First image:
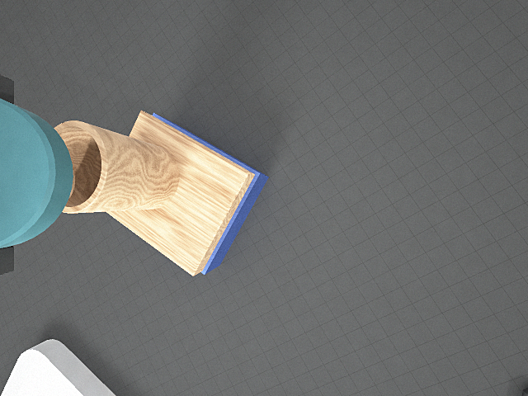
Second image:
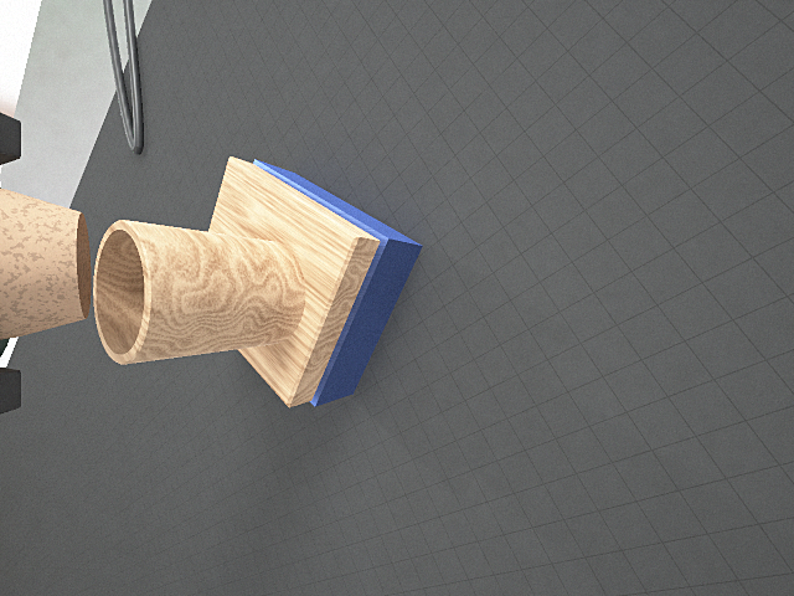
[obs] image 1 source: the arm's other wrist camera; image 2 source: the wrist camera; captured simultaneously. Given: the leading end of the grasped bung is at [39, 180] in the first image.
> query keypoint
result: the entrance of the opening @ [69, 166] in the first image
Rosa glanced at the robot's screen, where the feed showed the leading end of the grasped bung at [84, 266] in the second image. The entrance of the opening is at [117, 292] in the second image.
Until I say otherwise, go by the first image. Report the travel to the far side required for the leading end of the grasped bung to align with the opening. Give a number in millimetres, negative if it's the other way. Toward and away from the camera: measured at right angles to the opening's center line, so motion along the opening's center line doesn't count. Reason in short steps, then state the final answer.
The first image: leading end at [39, 180], opening at [69, 166]
The second image: leading end at [84, 266], opening at [117, 292]
Let g be the gap along the axis, d the offset away from the first image's camera, and s the offset downward in the first image
s ≈ 6.3 mm
In the first image it looks 8.0 mm out along the axis: 0.81 g + 0.59 d - 0.02 s = 8.0
In the second image it looks 6.0 mm out along the axis: 0.95 g - 0.31 d - 0.03 s = 6.0
Solving: g = 7.6 mm, d = 3.3 mm
=> -3.3
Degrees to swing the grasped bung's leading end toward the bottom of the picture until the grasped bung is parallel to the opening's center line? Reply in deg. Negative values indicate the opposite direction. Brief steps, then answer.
Leading end at [39, 180]
10 mm back along its center line: [14, 177]
If it were straight, that would be at [4, 178]
The difference has a component of 1.6 px toward the top of the picture
At about 3.08 px/mm, that's 1.6 / 3.08 = 0.5 mm
Its rear end leans asin(0.5 / 10) = 3° that way, so its leading end points toward the bottom of the picture
=> -3
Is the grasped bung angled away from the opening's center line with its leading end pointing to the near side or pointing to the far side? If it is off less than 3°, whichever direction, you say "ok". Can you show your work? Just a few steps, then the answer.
If it were straight, the grasped bung would be seen about 58° from end-on
It's seen about 37° from end-on
Its rear end leans 58 - 37 = 21° to the near side, so its leading end points to the far side
=> Far side
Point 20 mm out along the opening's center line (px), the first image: [2, 158]
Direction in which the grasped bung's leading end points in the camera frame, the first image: [-0.10, 0.02, 0.99]
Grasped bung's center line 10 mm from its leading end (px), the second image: [23, 265]
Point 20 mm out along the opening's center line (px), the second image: [2, 291]
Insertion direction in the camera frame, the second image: [0.56, -0.01, 0.83]
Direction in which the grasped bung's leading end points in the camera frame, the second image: [0.82, -0.02, 0.57]
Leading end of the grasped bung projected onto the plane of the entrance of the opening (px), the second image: [123, 268]
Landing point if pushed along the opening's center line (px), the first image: [61, 182]
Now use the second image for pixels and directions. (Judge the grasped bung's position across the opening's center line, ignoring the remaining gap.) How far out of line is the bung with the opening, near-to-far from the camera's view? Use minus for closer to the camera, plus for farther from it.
-3.7 mm
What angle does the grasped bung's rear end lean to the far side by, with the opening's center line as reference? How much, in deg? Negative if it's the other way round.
20
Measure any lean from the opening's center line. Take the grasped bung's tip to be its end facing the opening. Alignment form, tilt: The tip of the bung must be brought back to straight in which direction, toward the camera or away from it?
The tip must be brought back 20° away from the camera.
